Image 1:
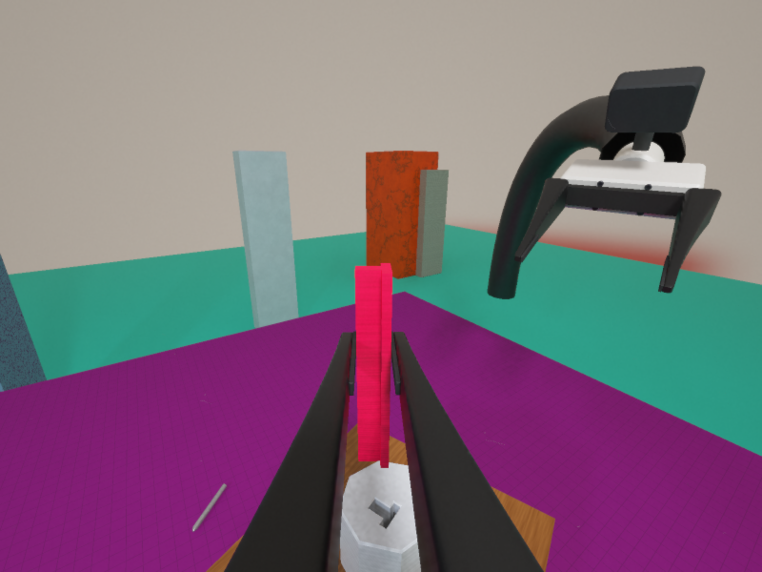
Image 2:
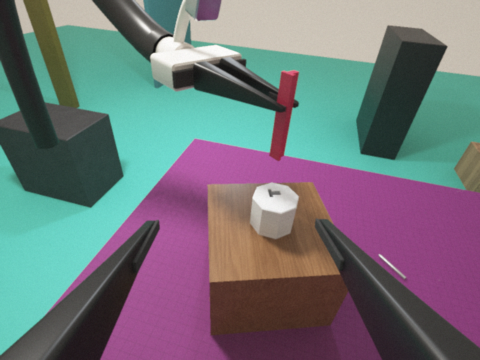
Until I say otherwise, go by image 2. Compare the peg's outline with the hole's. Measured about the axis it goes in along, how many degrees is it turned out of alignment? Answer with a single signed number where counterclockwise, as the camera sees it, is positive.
+35.5 degrees
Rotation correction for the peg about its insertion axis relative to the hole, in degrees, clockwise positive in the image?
+35.5
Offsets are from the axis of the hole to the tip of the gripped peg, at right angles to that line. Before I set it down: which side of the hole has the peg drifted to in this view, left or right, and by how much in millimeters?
Left, 3.1 millimeters
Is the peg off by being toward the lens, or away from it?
Away from the lens, 8.6 mm.
